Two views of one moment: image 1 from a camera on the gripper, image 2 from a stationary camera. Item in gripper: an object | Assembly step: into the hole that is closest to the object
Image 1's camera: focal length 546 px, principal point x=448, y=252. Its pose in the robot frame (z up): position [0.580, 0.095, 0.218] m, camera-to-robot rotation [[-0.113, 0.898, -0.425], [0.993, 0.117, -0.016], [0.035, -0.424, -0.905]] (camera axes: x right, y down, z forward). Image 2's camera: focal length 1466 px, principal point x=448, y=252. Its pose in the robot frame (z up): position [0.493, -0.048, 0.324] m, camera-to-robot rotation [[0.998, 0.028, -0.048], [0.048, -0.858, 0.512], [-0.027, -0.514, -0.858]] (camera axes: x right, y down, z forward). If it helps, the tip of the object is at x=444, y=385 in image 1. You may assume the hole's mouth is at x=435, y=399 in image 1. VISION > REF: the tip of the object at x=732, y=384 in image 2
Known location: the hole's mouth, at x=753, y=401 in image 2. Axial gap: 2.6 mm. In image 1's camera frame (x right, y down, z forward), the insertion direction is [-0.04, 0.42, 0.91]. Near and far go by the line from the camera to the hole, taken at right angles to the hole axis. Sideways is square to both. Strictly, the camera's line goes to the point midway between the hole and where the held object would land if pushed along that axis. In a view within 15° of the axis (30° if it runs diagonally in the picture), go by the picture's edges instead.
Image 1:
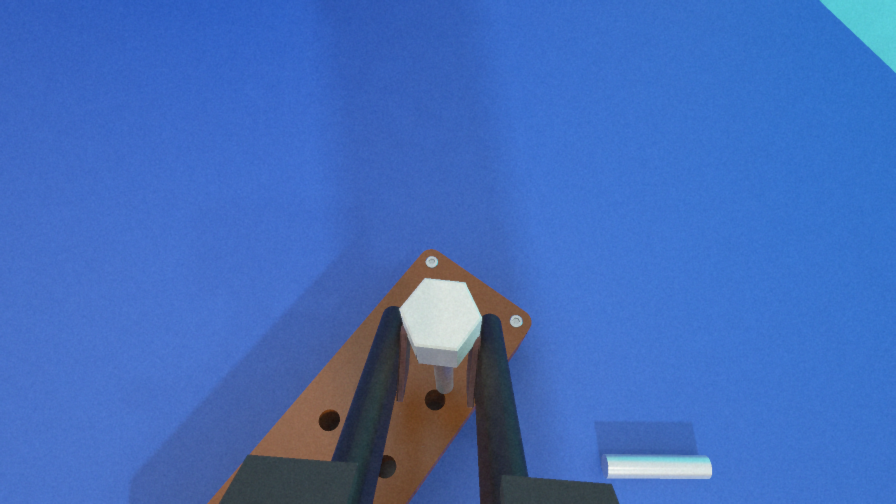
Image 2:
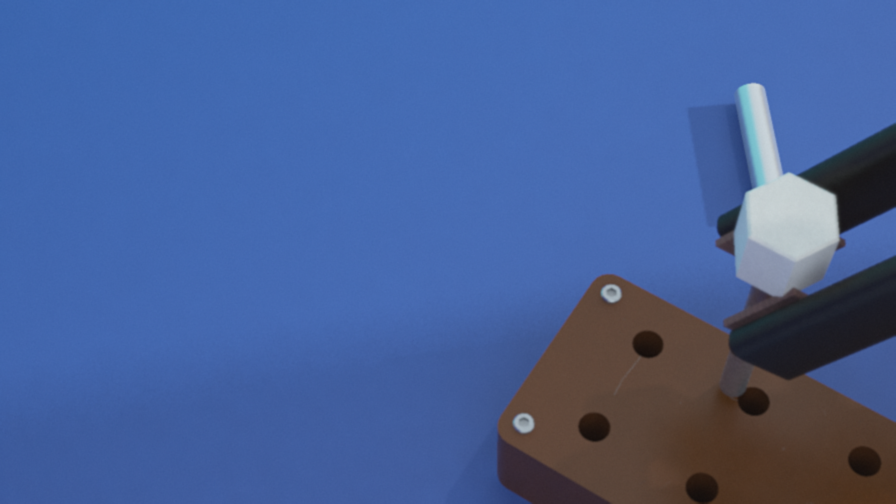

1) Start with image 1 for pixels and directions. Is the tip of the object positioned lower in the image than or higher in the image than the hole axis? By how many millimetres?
4.5 mm higher
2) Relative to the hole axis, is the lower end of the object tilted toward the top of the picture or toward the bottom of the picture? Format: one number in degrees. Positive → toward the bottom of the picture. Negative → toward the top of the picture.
+0.4
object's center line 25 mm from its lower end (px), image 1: x=443, y=367
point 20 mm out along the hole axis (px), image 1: x=436, y=388
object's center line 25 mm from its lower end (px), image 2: x=749, y=336
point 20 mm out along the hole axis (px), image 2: x=768, y=360
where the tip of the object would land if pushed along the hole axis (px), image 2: x=731, y=389
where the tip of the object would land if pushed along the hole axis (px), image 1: x=444, y=386
